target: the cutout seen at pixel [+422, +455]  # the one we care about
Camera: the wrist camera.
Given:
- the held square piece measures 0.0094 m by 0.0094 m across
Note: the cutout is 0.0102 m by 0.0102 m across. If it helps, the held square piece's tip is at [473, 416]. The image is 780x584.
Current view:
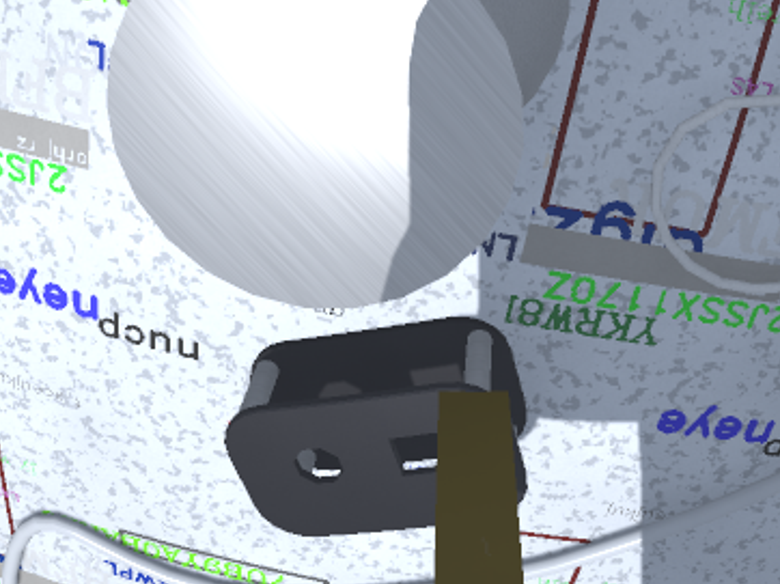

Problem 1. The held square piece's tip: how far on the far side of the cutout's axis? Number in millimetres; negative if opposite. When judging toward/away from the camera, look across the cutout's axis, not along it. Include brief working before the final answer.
Leading end at [473, 416], cutout at [422, 455]
Gap along the axis ≈ 33.2 mm
Pushed straight in, it lands at [481, 290]
Its miss has a component of 170.1 px closer to the camera
Scale that way ≈ 4.28 px/mm
Offset = 170.1 / 4.28 = 39.7 mm
Answer: -39.7
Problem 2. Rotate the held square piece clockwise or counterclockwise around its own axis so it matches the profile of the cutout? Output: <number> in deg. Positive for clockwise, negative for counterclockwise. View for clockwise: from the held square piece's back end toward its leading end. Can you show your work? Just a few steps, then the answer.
Across its leading end, its midline runs from [442, 416] to [504, 416]
Matched to the cutout, that would run from [443, 421] to [503, 410]
So it's rolled about 14° clockwise
Answer: -14
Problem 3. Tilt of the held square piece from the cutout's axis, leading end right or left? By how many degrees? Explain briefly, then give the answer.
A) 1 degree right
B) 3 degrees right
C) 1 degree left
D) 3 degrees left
Leading end at [473, 416]
30 mm back along its center line: [477, 578]
If it were straight, that would be at [462, 581]
The difference has a component of 14.8 px right
At about 8.93 px/mm, that's 14.8 / 8.93 = 1.7 mm
Its back end leans asin(1.7 / 30) = 3° that way, so its leading end points left
Answer: D
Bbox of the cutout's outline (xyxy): [389, 432, 454, 476]
